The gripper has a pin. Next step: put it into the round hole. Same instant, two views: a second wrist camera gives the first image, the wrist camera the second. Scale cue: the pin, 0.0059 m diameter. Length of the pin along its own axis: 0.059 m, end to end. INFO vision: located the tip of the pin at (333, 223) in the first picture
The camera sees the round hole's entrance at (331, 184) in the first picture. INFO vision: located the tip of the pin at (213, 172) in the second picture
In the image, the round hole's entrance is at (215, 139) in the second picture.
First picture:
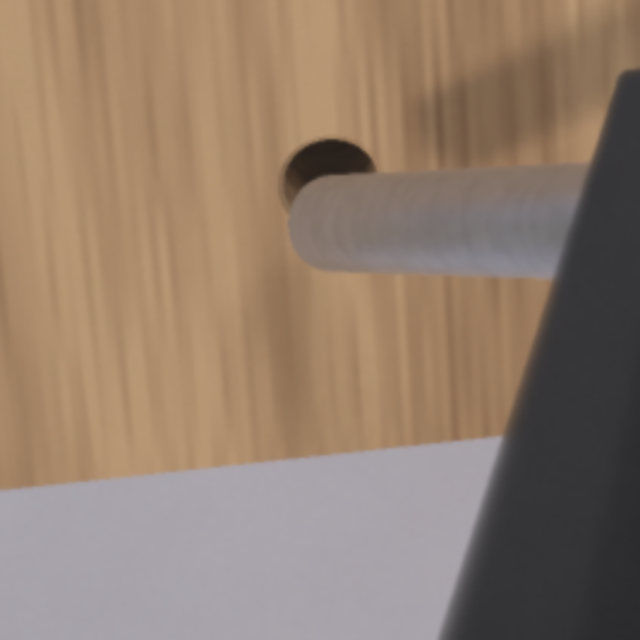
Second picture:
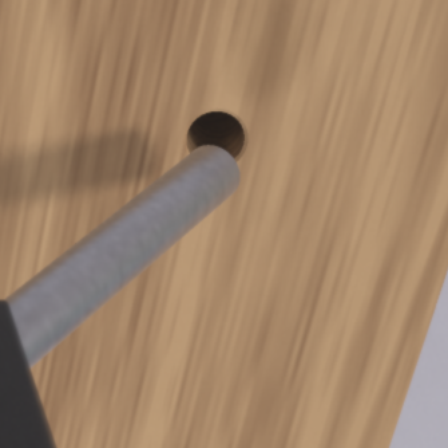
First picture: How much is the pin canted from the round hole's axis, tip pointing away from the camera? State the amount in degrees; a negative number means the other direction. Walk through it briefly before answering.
Tip at (333, 223)
20 mm back along its center line: (496, 221)
If it were straight, that would be at (345, 357)
The difference has a component of 98.9 px nearer to the camera
At about 17.62 px/mm, that's 98.9 / 17.62 = 5.6 mm
Its rear end leans asin(5.6 / 20) = 16° that way, so its tip points further from the camera
Final answer: 16
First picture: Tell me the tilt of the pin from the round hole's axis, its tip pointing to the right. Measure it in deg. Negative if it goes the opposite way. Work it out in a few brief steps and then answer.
Tip at (333, 223)
20 mm back along its center line: (496, 221)
If it were straight, that would be at (345, 357)
The difference has a component of 162.8 px to the right
At about 19.38 px/mm, that's 162.8 / 19.38 = 8.4 mm
Its rear end leans asin(8.4 / 20) = 25° that way, so its tip points to the left
Final answer: -25
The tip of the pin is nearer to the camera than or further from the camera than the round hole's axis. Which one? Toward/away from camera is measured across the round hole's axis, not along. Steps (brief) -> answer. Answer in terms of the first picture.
The first picture: tip at (333, 223), round hole at (331, 184)
The second picture: tip at (213, 172), round hole at (215, 139)
Let g be the gap along the axis, d the offset away from the first picture's camera, and s the offset to the right in the first picture
s ≈ -0.1 mm
In the first picture it looks 2.3 mm out along the axis: 0.33 g + 0.94 d = 2.3
In the second picture it looks 3.2 mm out along the axis: 0.21 g - 0.96 d - 0.19 s = 3.2
Solving: g = 10.1 mm, d = -1.1 mm
Final answer: nearer
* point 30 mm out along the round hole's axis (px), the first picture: (347, 374)
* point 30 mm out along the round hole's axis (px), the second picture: (214, 213)
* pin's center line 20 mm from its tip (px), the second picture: (105, 261)
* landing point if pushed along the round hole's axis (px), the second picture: (213, 149)
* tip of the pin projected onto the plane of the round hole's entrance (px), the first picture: (329, 168)
